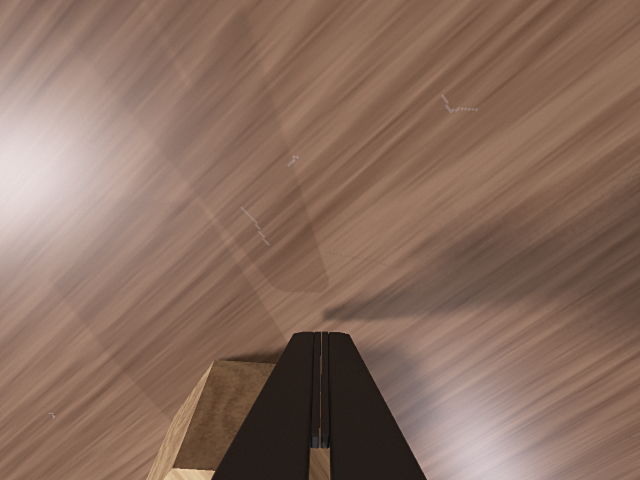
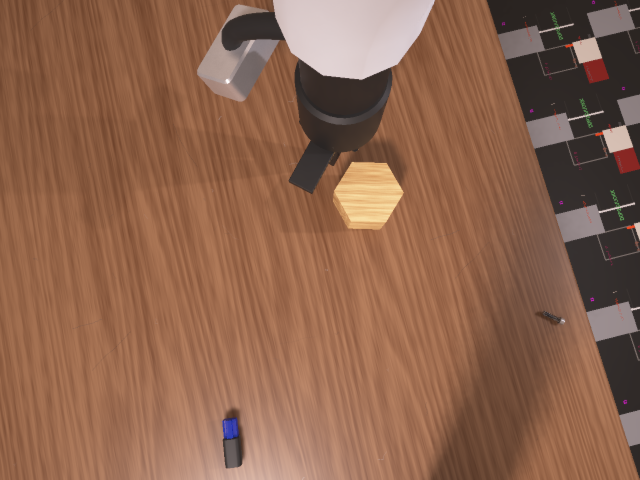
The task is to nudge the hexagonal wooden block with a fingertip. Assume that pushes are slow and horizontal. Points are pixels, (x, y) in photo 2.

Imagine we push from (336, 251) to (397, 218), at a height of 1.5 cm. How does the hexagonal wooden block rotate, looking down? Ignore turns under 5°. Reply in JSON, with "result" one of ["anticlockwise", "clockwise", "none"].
{"result": "anticlockwise"}
